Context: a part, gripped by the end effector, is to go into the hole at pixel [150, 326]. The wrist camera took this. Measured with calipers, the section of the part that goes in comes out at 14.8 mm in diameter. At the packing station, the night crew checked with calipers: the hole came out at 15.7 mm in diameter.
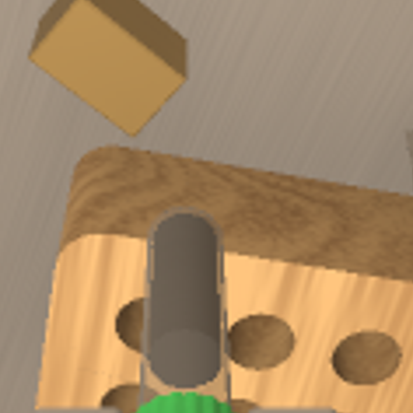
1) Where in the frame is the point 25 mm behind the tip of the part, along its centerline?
[185, 309]
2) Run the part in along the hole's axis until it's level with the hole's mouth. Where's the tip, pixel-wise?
[185, 217]
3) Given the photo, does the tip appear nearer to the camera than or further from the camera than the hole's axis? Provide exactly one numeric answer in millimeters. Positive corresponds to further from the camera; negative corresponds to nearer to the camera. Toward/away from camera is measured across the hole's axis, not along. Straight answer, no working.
-28
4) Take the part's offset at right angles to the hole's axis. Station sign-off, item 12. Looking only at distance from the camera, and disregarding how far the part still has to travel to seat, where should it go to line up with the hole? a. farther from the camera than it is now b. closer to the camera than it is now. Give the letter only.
a
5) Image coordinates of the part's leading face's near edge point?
[186, 207]
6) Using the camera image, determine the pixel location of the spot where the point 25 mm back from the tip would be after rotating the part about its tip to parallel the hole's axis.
[185, 309]
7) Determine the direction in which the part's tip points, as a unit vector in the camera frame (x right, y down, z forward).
[0.00, -0.57, 0.82]
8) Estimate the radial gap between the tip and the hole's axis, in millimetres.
29 mm
